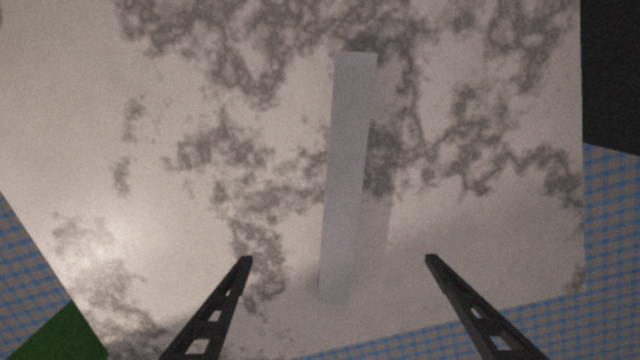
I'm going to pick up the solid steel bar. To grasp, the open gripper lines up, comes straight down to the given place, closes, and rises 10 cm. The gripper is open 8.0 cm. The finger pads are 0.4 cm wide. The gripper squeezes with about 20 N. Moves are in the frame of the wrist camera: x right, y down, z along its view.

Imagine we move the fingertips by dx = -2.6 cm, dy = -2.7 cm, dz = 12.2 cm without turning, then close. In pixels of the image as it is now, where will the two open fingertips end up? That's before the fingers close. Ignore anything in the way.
[253, 191] and [346, 190]

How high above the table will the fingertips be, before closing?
0.9 cm

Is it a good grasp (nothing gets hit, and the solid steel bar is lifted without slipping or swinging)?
No.

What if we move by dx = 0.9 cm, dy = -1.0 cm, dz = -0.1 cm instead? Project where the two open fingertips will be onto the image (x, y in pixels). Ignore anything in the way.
[271, 238] and [445, 237]

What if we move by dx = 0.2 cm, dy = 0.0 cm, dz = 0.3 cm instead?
[259, 257] and [427, 255]

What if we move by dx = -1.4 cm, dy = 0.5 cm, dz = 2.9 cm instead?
[239, 254] and [383, 253]

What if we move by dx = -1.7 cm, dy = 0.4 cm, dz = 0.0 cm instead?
[216, 267] and [388, 266]

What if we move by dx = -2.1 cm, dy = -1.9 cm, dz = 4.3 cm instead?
[233, 209] and [365, 208]

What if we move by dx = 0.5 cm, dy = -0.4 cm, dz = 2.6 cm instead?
[273, 240] and [418, 239]

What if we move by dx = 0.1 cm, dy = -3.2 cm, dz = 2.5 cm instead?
[264, 189] and [410, 188]
